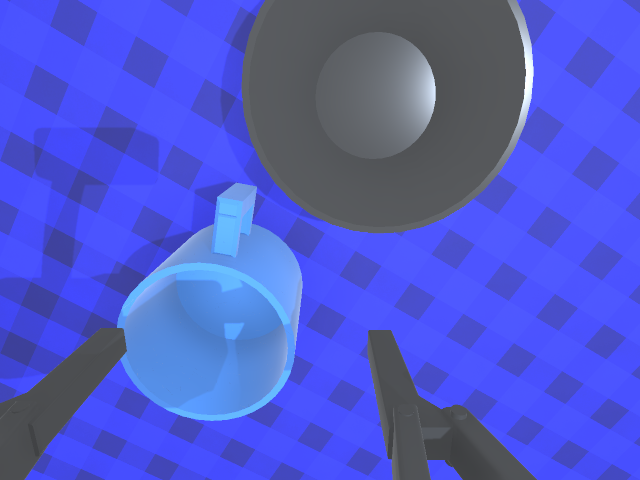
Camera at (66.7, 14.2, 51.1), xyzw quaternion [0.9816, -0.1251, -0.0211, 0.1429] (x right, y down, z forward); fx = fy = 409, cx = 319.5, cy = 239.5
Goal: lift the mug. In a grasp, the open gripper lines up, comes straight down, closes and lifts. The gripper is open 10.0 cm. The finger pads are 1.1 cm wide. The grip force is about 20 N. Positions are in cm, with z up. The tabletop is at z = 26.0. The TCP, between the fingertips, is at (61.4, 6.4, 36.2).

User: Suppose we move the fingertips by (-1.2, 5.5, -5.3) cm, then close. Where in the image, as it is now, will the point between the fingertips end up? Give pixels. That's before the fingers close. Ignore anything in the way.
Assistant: (209, 196)

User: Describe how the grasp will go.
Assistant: It's held firmly, and lifts cleanly.

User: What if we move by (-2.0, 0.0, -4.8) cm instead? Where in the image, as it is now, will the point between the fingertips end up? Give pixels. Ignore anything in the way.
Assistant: (227, 301)

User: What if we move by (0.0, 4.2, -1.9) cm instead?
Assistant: (224, 232)

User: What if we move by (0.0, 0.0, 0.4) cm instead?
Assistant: (244, 345)

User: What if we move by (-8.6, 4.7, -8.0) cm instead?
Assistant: (106, 233)
